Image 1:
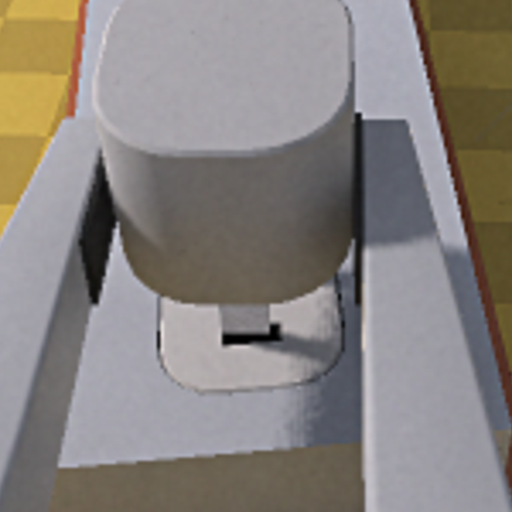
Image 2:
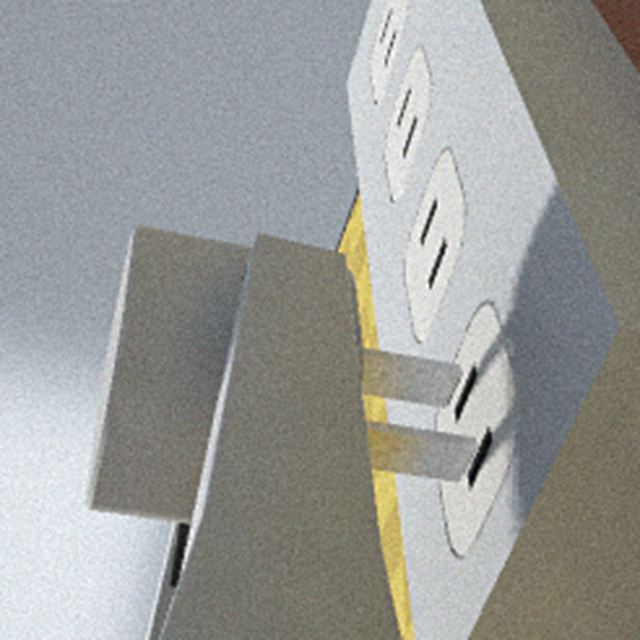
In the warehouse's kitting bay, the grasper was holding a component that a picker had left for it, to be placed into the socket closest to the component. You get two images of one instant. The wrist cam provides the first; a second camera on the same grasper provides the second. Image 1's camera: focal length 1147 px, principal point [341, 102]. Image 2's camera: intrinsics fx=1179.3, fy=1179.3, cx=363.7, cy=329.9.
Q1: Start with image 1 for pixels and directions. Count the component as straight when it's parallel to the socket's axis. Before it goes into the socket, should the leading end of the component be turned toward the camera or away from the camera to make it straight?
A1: toward
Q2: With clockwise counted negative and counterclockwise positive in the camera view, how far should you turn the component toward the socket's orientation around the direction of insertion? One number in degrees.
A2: +5.8°
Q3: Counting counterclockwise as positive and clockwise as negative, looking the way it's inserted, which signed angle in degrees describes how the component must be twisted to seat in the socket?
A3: 5.8°
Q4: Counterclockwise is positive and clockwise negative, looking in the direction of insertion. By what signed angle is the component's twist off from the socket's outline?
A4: -5.8°
